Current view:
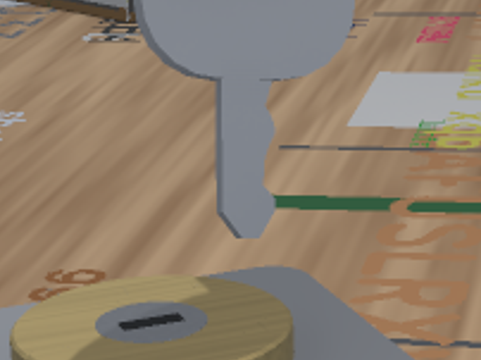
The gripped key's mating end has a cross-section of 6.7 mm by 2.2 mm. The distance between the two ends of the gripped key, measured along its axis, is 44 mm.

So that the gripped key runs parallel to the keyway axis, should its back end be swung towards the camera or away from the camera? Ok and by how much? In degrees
18° towards

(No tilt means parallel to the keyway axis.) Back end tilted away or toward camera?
away

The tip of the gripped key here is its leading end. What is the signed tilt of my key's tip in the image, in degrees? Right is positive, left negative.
-2°

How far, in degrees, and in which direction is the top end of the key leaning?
2° to the right

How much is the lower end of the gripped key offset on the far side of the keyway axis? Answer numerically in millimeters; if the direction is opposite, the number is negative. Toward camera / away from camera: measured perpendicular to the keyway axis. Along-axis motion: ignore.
4.9

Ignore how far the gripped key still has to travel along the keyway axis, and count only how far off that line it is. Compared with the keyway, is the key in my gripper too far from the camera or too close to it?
It's too far from the camera.
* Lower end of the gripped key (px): x=247, y=238
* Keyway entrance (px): x=151, y=321
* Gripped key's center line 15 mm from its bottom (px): x=246, y=106
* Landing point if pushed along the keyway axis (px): x=250, y=301
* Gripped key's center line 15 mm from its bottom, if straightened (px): x=242, y=110
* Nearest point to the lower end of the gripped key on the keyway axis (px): x=147, y=257
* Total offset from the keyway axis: 12.4 mm
